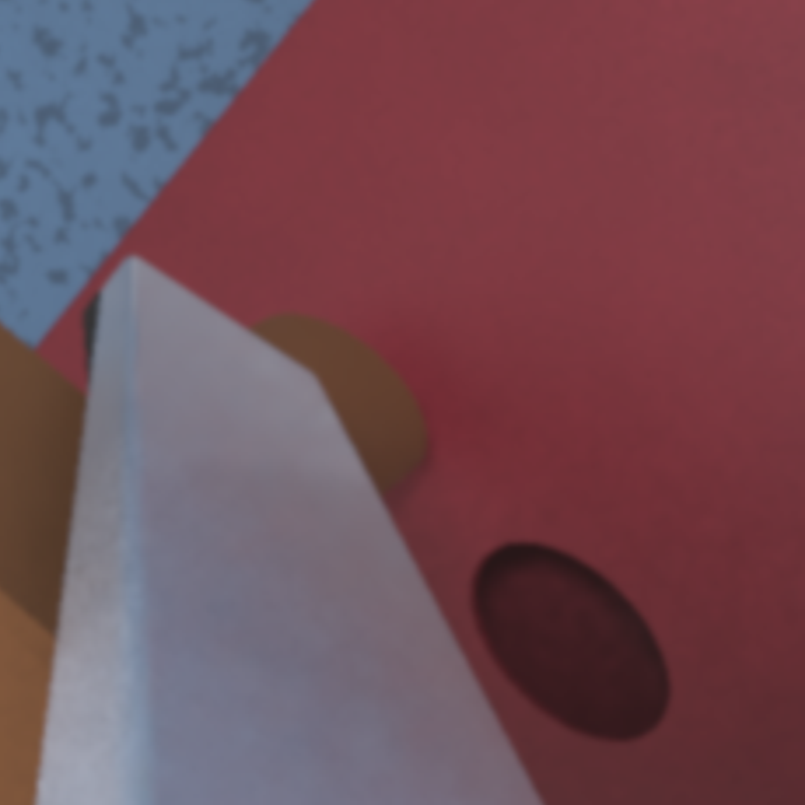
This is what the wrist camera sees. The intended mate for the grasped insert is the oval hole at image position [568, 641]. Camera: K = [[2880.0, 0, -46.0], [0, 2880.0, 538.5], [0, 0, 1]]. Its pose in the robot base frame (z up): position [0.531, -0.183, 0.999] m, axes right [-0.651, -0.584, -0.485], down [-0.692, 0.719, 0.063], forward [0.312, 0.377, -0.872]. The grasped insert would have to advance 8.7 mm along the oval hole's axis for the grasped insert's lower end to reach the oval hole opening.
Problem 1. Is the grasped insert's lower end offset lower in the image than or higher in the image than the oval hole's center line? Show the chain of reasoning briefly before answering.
Tip at (340, 392), oval hole at (568, 641)
Gap along the axis ≈ 8.7 mm
Pushed straight in, it lands at (378, 391)
Its miss has a component of 278.3 px toward the top of the picture
Scale that way ≈ 11.98 px/mm
Offset = 278.3 / 11.98 = 23.2 mm
Answer: higher
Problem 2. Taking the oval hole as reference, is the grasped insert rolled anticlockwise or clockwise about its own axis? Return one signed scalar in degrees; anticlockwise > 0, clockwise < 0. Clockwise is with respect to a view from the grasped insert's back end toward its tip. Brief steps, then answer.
Across its tip, its midline runs from (269, 333) to (412, 453)
Matched to the oval hole, that would run from (270, 331) to (410, 454)
So it's rolled about 1° anticlockwise
Answer: 1
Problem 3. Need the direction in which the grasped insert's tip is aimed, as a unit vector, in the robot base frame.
[0.18, -0.06, -0.98]
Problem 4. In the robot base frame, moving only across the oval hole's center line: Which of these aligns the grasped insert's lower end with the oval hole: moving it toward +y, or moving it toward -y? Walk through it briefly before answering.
Move toward the bottom of the picture ≈ 23.2 mm, along [-0.80, 0.60, 0.00]
Move away from the viewer ≈ -12.6 mm, along [0.60, 0.80, 0.00]
y: 23.2 × 0.6 + -12.6 × 0.8 = 3.8 mm
Answer: +y
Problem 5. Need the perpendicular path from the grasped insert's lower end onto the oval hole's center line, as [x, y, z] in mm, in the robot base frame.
[-26.1, 4.0, 0.0]
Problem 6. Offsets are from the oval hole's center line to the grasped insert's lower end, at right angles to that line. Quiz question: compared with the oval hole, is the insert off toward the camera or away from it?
Away from it
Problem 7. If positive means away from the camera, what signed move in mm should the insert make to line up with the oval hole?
-12.6 mm
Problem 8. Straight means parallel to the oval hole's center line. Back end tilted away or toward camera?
toward
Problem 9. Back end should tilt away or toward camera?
away
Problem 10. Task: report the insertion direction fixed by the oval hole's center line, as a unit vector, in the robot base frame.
[0.00, 0.00, -1.00]
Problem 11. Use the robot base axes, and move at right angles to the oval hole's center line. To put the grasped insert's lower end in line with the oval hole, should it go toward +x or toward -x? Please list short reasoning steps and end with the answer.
Move toward the bottom of the picture ≈ 23.2 mm, along [-0.80, 0.60, 0.00]
Move away from the viewer ≈ -12.6 mm, along [0.60, 0.80, 0.00]
x: 23.2 × -0.8 + -12.6 × 0.6 = -26.1 mm
Answer: -x
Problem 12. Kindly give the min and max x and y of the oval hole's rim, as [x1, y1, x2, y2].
[470, 542, 669, 741]
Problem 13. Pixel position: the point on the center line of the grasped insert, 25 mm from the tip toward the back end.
(249, 454)
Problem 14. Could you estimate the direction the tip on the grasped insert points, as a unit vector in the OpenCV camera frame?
[0.39, -0.23, 0.89]
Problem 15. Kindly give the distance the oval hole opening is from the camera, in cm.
24.3 cm
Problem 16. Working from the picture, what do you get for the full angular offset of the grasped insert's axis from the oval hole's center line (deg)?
11
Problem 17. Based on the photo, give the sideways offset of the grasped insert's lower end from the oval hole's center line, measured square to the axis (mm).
26.4
